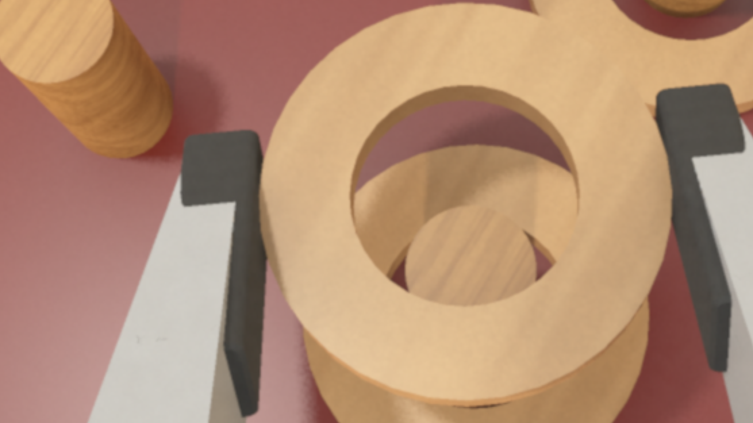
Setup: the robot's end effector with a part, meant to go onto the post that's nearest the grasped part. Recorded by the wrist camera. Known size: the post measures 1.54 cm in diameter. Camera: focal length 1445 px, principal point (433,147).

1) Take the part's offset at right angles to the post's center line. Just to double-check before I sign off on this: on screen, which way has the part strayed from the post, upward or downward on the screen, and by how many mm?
Upward, 7.5 mm
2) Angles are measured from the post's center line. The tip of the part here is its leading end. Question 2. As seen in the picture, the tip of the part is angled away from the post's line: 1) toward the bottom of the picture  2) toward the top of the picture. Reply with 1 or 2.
1
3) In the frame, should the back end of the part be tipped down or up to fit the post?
down
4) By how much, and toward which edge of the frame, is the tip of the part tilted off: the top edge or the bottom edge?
2° toward the bottom edge
